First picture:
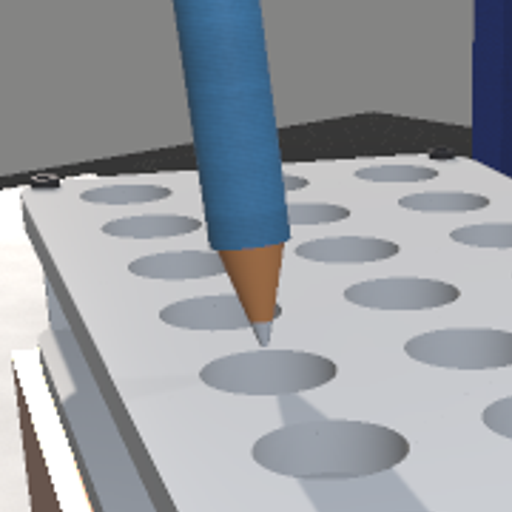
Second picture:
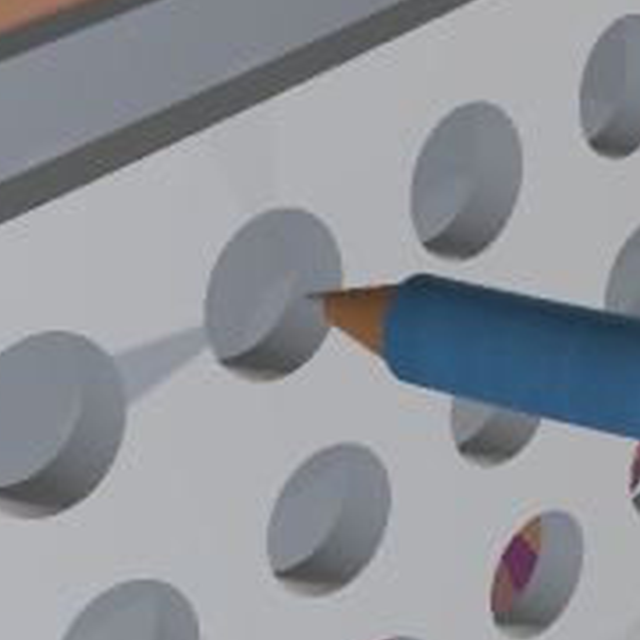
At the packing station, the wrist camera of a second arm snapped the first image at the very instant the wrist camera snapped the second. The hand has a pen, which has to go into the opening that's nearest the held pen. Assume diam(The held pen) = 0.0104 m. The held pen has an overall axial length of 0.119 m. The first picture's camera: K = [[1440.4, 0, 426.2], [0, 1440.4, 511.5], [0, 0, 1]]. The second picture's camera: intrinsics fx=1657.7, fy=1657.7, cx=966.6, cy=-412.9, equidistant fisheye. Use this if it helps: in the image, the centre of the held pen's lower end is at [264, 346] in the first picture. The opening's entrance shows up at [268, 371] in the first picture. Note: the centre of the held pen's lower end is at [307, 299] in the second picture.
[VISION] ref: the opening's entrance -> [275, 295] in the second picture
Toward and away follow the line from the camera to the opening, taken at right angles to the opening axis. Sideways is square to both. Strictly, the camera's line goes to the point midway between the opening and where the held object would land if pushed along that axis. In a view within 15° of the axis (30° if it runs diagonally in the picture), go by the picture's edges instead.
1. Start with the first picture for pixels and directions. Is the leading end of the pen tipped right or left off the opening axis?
right
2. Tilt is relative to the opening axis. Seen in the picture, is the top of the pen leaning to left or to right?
left
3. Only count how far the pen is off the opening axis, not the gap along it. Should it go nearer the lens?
Yes
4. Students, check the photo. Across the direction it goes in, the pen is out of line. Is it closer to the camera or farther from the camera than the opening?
Farther
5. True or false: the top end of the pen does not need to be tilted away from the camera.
True
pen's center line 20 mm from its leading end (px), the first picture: [243, 190]
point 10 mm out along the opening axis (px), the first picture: [265, 297]
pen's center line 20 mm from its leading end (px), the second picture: [475, 342]
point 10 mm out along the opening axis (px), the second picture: [347, 328]
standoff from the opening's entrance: 3.1 mm
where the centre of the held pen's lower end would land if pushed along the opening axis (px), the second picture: [286, 289]
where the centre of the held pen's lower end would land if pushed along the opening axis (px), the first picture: [265, 368]
